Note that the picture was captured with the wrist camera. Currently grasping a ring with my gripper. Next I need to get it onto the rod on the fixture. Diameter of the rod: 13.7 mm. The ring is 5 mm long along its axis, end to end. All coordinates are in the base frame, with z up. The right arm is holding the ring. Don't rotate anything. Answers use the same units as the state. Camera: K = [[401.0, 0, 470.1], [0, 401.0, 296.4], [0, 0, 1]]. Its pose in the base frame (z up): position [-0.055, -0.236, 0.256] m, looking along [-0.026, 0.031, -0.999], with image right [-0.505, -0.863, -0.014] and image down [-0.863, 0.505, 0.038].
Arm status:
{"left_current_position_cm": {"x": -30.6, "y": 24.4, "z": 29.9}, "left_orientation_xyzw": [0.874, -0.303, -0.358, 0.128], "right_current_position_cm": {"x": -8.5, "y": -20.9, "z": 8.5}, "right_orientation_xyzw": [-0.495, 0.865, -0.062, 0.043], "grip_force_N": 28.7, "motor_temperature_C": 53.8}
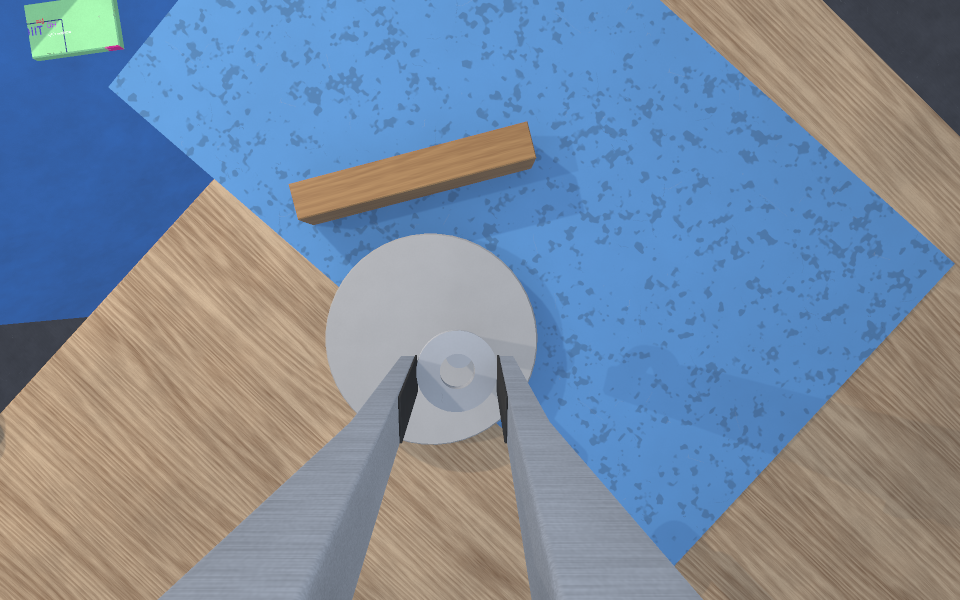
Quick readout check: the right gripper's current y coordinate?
-20.9
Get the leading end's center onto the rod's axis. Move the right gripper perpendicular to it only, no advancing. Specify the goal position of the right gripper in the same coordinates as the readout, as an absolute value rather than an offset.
{"x": -8.5, "y": -20.9, "z": 8.5}
